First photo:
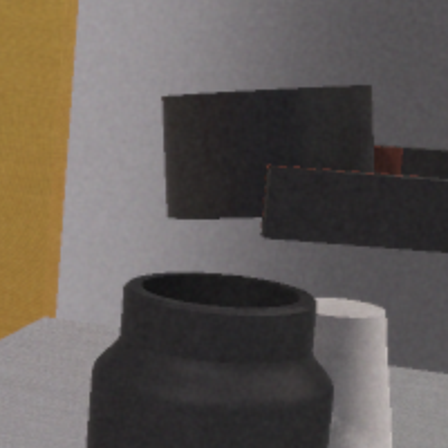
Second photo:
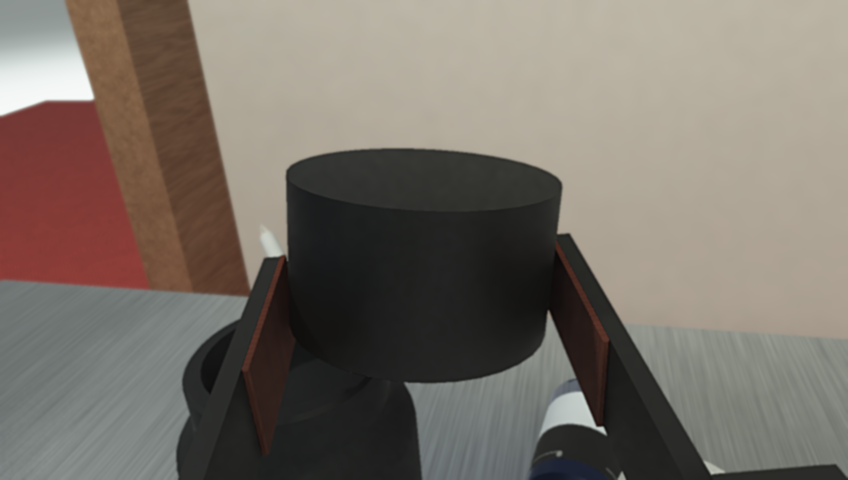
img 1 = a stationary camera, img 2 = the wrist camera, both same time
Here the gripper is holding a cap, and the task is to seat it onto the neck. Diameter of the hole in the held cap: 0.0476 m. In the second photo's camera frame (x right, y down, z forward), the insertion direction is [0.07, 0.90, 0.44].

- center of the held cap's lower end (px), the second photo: [417, 317]
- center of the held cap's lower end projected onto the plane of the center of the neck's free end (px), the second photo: [422, 374]
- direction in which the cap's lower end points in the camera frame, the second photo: [-0.05, 0.95, 0.32]
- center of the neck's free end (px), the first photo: [220, 290]
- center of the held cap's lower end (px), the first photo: [270, 212]
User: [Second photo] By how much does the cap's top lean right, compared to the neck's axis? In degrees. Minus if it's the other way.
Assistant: 8
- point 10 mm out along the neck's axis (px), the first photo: [224, 249]
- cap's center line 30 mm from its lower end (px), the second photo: [424, 174]
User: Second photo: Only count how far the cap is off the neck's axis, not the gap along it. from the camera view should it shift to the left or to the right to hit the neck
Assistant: to the left
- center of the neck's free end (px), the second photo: [284, 353]
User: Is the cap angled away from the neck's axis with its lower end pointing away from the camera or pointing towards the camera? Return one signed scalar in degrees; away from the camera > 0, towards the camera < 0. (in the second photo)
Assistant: -6
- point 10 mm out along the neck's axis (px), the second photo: [277, 317]
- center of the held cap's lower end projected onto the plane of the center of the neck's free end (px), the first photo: [265, 270]
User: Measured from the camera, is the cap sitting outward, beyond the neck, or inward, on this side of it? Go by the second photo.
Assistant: Inward
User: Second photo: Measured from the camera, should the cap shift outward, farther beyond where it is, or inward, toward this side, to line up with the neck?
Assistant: Outward
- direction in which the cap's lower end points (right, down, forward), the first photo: [0.05, 0.99, 0.12]
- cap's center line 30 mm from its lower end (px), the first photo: [266, 91]
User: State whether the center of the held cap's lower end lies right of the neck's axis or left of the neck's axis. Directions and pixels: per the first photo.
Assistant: right
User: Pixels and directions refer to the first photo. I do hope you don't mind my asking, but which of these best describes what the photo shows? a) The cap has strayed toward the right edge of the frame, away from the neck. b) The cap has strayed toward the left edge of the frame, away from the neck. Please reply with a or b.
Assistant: a
